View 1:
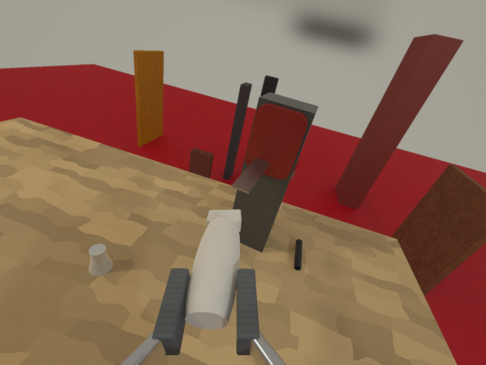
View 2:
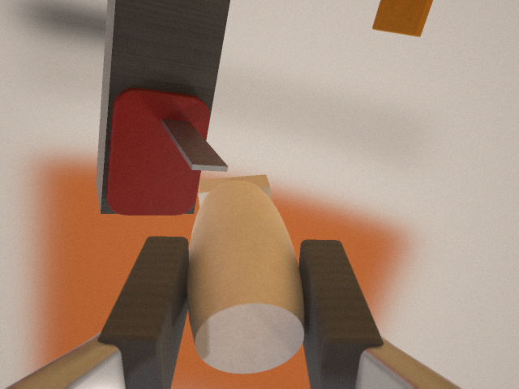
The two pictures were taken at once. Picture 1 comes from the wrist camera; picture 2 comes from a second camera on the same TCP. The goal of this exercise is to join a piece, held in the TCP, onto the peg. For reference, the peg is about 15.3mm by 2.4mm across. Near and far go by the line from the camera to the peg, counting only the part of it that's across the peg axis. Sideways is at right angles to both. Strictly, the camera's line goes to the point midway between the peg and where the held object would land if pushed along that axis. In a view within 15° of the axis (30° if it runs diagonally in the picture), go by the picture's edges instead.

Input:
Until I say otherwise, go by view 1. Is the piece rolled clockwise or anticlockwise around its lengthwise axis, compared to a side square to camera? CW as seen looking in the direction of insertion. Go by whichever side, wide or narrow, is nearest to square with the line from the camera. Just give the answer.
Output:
Anticlockwise

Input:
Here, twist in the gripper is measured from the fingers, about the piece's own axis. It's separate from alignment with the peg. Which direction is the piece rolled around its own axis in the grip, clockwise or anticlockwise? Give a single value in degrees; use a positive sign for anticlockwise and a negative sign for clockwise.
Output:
5

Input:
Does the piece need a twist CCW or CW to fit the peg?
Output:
It needs a 15° twist CW.

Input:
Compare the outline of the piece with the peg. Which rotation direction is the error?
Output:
Counterclockwise

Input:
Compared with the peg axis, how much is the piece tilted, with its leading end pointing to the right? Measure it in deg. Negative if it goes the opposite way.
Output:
-18

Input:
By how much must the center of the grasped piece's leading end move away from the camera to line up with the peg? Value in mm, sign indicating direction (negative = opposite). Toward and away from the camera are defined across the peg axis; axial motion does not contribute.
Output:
-3.6

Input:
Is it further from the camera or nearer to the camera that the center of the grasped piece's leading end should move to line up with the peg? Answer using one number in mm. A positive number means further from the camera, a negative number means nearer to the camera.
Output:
-3.6
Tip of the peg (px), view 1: (240, 189)
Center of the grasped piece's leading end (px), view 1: (225, 214)
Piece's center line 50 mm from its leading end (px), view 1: (214, 277)
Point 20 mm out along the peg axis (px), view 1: (230, 202)
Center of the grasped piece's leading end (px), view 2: (234, 190)
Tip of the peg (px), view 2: (210, 168)
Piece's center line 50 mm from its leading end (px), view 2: (243, 272)
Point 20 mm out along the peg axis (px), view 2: (226, 189)
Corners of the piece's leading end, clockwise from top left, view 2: (199, 179), (266, 173), (267, 200), (202, 206)
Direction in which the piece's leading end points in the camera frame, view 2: [-0.10, -0.39, 0.92]
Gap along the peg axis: 30.1 mm
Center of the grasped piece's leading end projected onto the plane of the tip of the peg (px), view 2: (208, 158)
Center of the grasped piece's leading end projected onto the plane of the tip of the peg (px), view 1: (240, 194)
